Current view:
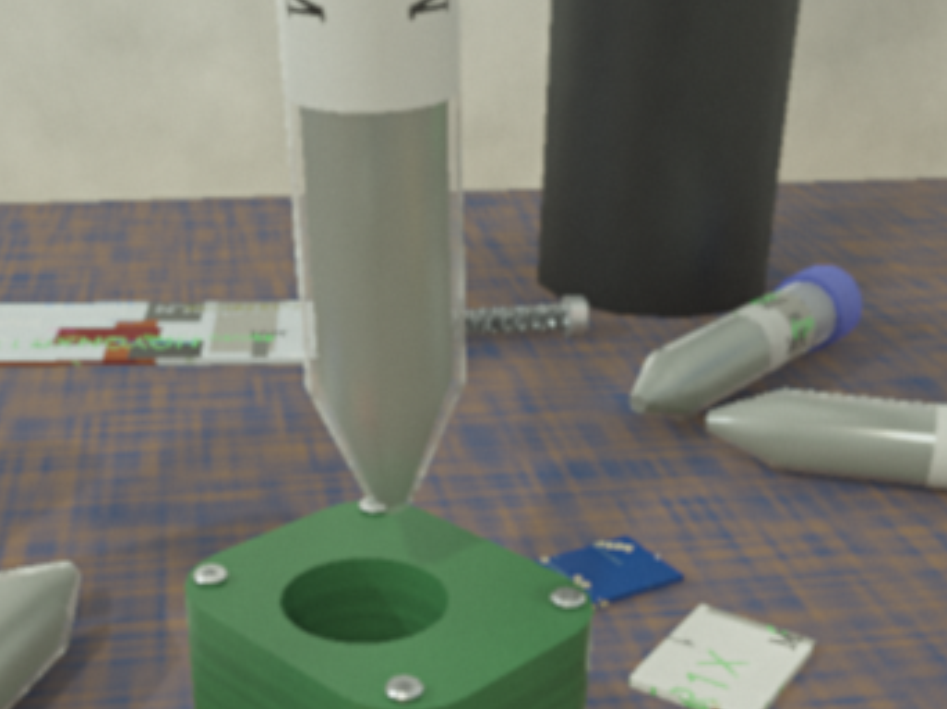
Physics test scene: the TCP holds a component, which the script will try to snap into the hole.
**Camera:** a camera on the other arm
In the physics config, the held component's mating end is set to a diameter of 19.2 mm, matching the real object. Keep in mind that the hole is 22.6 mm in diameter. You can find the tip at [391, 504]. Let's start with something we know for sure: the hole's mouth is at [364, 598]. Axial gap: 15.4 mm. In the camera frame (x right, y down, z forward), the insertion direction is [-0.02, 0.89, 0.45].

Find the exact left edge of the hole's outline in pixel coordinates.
[280, 599]

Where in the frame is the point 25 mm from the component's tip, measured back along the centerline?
[383, 320]

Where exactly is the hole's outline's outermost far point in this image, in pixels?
[365, 557]

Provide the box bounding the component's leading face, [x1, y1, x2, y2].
[372, 494, 410, 513]

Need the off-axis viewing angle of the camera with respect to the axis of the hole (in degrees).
59.4

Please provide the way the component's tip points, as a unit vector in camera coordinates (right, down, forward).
[0.02, 0.87, 0.50]

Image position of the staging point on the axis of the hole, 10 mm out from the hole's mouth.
[364, 532]

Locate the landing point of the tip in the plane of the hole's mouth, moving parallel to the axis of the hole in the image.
[391, 607]

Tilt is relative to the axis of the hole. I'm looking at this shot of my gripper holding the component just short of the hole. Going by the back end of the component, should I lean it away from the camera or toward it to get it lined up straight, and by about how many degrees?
Away from the camera, 2.9°

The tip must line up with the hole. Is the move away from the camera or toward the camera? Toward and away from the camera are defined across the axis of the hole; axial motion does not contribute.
away

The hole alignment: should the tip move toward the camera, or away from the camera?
away

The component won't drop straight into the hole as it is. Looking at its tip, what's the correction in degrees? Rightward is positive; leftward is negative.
-2.3°

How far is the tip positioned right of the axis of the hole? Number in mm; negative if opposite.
3.5

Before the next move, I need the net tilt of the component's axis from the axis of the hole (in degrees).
3.7
